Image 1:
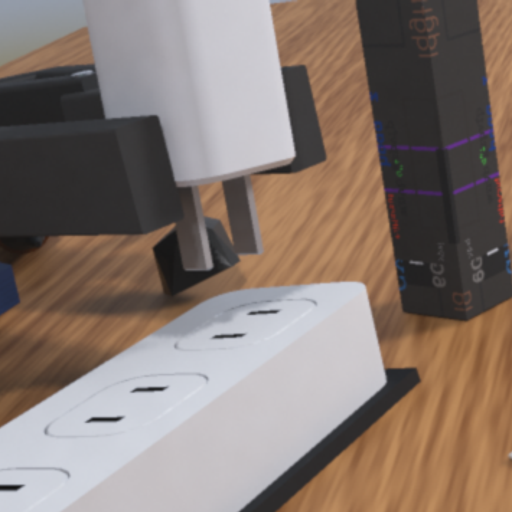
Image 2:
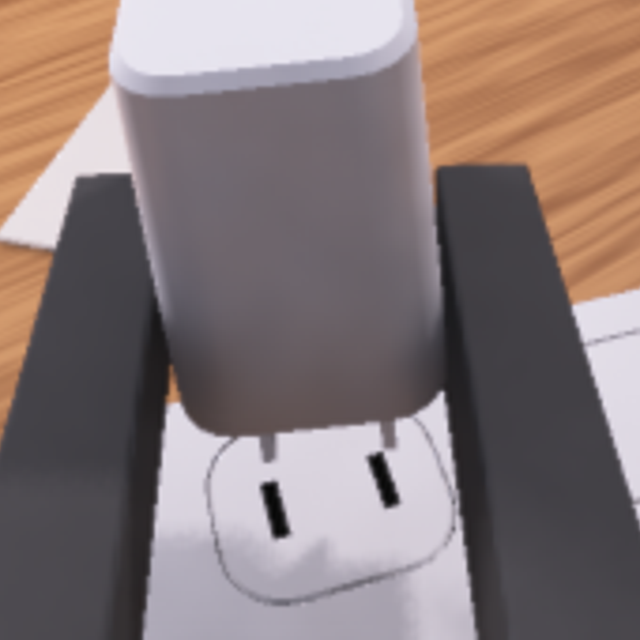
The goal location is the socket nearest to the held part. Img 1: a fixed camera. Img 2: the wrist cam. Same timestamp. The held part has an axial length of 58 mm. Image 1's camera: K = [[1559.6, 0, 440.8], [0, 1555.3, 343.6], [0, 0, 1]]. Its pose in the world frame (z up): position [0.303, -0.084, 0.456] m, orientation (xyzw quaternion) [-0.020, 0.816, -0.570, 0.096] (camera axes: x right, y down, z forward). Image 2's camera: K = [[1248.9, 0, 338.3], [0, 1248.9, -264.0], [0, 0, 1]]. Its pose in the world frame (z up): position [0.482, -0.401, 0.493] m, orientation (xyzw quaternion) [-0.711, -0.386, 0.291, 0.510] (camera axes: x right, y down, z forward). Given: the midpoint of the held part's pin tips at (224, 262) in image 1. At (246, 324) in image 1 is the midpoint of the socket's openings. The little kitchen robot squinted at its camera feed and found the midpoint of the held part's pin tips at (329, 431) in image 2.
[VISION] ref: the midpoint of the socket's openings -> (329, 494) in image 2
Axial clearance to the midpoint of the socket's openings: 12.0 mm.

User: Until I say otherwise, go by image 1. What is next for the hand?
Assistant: Swing the held part's rear end 4 degrees left and 5 degrees closer to the camera, pivoting on its tip. Twist it 14 degrees counterclockwise, as seen from its rear end. Shift the held part 1.1 mm right and 1.4 mm closer to the camera. Then guide it straight in.
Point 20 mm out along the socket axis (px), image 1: (220, 220)
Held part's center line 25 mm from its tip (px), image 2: (303, 256)
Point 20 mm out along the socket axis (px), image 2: (329, 362)
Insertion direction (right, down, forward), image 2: [0.00, 0.93, 0.37]
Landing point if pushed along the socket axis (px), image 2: (329, 509)
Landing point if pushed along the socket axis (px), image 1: (240, 323)
